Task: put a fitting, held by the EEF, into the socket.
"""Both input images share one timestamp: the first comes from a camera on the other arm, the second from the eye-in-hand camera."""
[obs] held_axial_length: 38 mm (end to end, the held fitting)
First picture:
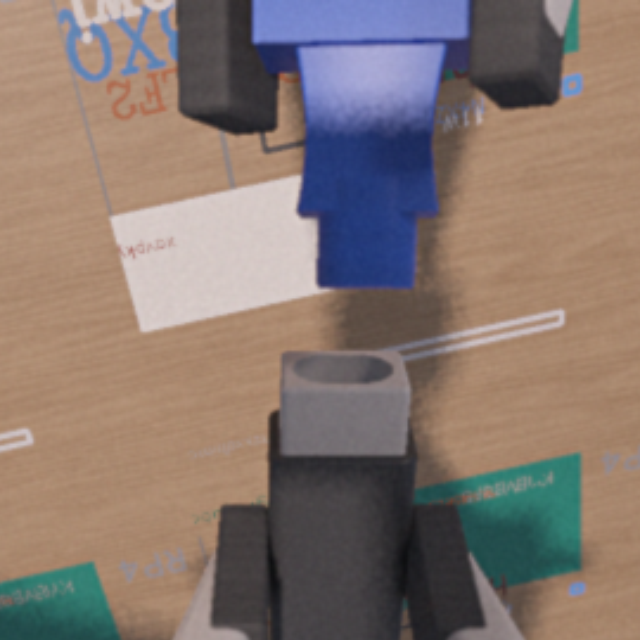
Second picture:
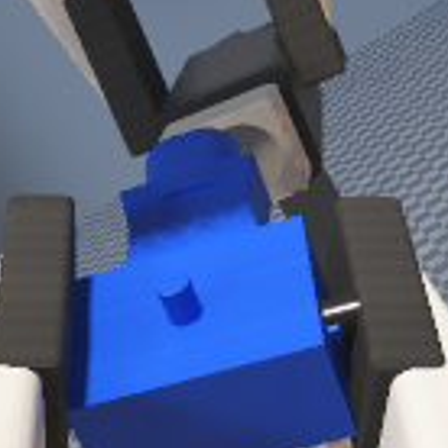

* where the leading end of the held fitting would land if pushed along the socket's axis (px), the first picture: (359, 386)

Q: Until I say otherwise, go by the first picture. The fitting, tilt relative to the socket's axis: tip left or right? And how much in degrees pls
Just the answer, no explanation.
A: right, 1 degree

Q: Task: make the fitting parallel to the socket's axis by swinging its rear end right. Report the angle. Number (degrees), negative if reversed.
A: 1
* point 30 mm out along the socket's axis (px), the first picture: (355, 66)

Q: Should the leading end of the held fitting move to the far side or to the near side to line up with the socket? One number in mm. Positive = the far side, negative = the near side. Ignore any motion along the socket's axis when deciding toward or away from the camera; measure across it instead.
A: 4.7
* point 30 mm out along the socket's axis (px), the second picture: (209, 260)

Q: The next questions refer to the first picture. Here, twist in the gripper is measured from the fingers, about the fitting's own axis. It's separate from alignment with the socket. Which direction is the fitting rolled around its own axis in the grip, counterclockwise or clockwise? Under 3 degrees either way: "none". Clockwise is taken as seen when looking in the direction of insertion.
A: counterclockwise
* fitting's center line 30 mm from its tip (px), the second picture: (206, 358)
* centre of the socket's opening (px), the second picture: (232, 166)
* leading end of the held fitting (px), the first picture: (364, 288)
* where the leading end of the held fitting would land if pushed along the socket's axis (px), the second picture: (202, 133)

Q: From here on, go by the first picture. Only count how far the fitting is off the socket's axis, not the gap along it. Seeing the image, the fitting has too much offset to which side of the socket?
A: The right

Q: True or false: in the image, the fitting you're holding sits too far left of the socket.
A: False
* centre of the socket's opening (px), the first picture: (343, 368)
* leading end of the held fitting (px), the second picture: (193, 159)

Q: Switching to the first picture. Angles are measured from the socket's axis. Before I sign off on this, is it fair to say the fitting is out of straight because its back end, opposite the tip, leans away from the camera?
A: Yes

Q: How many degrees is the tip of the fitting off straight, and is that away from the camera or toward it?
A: 20°, toward the camera
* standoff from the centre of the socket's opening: 10.6 mm

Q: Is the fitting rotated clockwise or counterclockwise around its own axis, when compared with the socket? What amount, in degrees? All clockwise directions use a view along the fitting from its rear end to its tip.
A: clockwise, 6 degrees

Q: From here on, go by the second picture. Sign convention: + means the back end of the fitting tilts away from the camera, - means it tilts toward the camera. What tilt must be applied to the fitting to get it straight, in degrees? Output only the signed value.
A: -16
